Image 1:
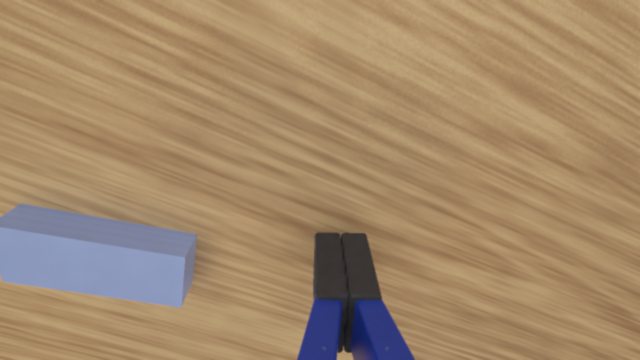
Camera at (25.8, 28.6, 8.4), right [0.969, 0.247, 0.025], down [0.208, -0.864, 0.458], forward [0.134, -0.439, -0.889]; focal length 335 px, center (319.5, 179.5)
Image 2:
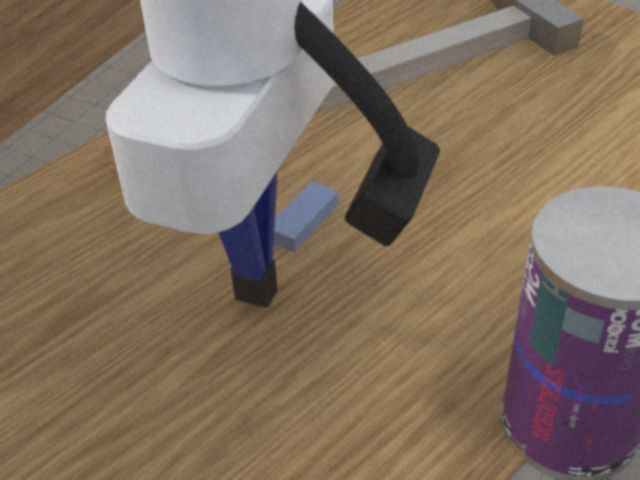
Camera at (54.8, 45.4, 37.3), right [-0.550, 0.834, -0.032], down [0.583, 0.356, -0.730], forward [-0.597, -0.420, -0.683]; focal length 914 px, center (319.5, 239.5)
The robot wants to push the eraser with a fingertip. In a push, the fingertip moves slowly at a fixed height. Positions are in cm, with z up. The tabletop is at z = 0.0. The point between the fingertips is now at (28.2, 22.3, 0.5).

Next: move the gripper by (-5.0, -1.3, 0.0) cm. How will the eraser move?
It slides along with almost no turn.

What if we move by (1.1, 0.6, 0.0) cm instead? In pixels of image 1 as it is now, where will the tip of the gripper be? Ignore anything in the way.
(380, 250)
